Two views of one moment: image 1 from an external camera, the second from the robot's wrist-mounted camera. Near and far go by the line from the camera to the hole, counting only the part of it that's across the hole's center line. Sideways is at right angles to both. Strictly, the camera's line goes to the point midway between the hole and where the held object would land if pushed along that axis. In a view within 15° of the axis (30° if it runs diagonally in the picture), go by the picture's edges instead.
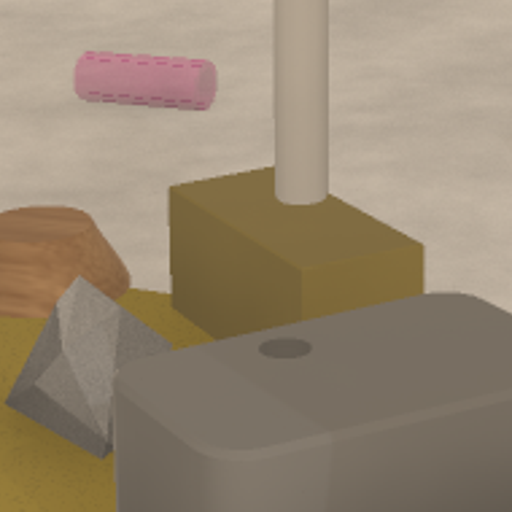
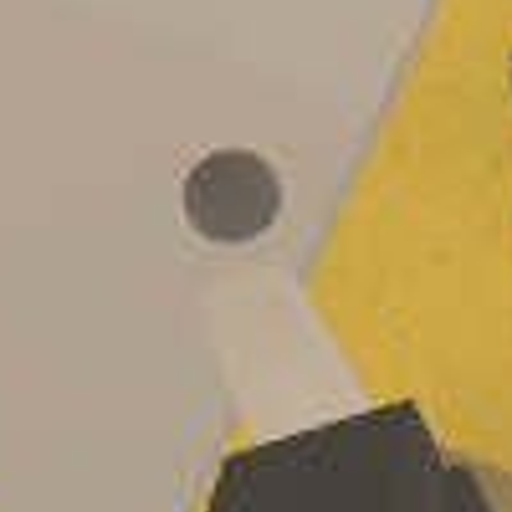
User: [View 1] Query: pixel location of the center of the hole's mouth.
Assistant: (285, 348)

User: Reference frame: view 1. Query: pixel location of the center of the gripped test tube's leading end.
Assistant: (301, 197)

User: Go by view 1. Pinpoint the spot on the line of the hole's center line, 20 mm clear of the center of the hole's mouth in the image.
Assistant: (284, 267)

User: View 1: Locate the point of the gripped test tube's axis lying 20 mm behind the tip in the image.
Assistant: (301, 111)

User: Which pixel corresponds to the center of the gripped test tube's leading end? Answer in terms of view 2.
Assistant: (256, 312)

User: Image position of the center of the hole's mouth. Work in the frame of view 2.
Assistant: (232, 196)

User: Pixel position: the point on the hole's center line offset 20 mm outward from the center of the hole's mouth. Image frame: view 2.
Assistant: (260, 247)

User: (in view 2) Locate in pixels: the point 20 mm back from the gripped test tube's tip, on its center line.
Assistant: (291, 382)

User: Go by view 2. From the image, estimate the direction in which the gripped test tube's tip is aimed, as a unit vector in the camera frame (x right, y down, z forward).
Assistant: [-0.35, -0.35, 0.87]

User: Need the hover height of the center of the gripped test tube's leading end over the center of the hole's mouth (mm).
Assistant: 37.0

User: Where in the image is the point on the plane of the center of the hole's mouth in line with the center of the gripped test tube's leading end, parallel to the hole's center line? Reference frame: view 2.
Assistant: (205, 209)

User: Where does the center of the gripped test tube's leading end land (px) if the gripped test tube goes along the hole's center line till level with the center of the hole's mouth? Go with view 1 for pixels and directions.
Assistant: (301, 349)
